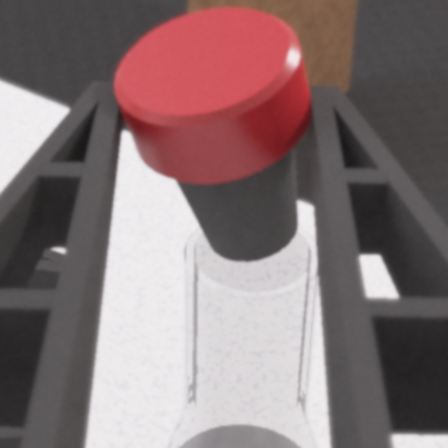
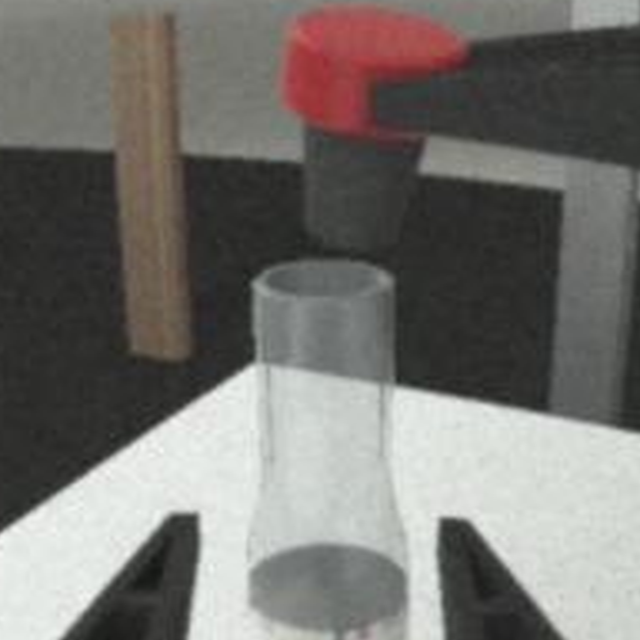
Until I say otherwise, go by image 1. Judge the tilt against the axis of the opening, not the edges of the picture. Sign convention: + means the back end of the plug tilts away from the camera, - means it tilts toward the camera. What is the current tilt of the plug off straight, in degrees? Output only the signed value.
-6.2
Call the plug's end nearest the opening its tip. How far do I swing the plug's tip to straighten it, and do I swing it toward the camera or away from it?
6.2°, toward the camera
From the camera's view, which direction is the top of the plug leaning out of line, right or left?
Left
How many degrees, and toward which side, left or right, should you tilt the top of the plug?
13.5 degrees, right
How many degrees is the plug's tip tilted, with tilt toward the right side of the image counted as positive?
13.5°
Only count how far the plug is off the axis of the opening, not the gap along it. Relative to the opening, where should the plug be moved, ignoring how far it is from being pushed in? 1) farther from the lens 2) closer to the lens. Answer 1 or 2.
1
